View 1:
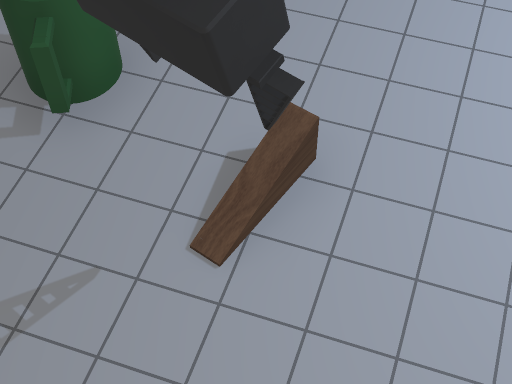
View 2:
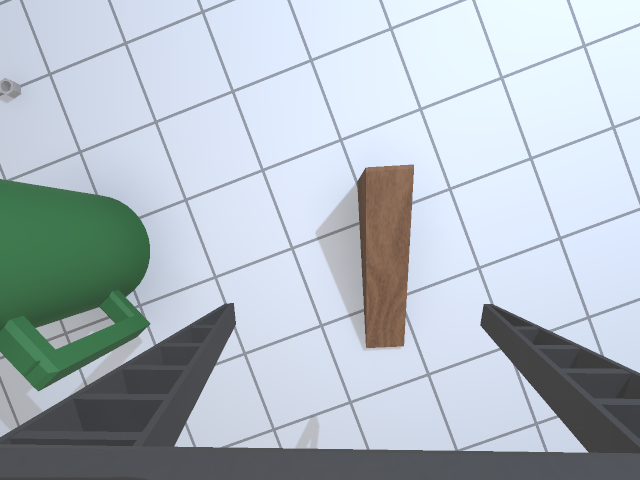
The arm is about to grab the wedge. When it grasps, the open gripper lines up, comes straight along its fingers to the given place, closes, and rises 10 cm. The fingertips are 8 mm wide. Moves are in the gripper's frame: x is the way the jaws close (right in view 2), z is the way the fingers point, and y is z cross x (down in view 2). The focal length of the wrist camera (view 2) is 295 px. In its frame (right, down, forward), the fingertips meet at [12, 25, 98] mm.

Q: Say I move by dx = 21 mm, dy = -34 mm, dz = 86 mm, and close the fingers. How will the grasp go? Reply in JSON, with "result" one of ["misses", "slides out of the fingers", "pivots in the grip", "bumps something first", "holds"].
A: {"result": "holds"}
